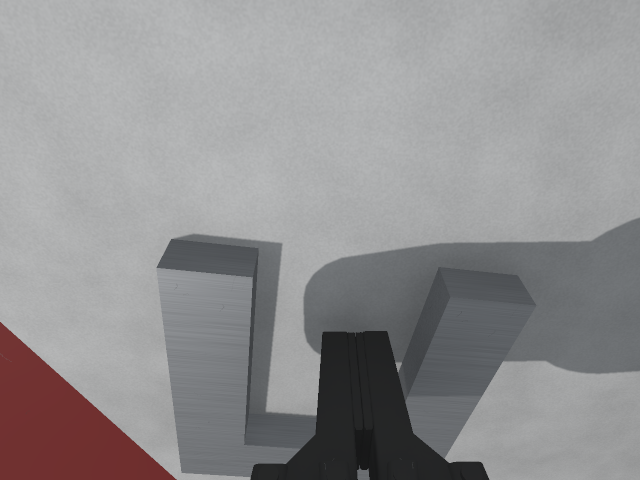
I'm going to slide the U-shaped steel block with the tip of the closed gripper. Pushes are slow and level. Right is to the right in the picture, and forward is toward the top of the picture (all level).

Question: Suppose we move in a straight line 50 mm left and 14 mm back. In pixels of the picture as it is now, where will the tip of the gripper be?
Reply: (206, 382)

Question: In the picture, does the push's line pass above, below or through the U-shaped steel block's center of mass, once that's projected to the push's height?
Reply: Above it

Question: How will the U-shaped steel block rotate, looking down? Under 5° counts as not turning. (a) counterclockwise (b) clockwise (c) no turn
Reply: a

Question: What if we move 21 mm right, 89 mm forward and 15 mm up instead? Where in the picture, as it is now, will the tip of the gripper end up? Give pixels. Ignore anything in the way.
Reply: (507, 82)
